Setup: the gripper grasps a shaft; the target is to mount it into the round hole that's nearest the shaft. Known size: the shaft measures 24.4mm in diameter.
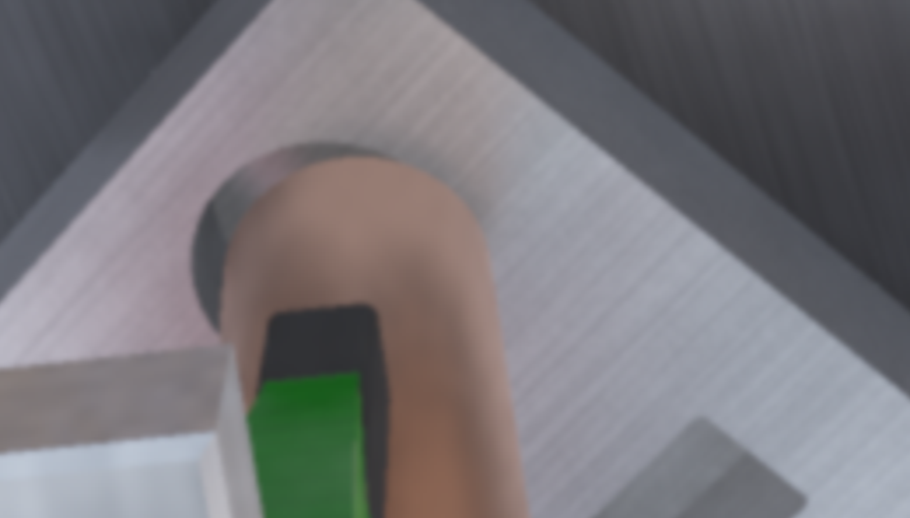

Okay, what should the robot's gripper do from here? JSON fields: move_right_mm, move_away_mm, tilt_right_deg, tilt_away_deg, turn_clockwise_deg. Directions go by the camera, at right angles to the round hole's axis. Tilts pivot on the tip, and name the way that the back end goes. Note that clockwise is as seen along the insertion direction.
{"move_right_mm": -2.8, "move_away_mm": 0.8, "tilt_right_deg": -4, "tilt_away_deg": 0, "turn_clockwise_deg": 0}
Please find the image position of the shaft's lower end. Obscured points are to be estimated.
(357, 267)
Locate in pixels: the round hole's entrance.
(327, 266)
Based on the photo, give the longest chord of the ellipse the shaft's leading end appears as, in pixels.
221 px
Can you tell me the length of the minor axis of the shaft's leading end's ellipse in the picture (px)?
195 px
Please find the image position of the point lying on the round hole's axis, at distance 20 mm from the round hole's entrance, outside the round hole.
(311, 378)
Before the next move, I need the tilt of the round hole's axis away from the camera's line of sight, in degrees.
28 degrees
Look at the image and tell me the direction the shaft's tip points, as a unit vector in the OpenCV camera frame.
[-0.06, -0.33, 0.94]
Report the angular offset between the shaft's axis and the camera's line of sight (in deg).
29 degrees
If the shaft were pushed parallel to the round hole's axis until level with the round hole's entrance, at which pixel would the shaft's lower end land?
(358, 262)
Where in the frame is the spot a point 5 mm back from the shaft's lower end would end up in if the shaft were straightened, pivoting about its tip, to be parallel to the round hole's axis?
(354, 293)
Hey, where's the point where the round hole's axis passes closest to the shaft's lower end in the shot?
(326, 271)
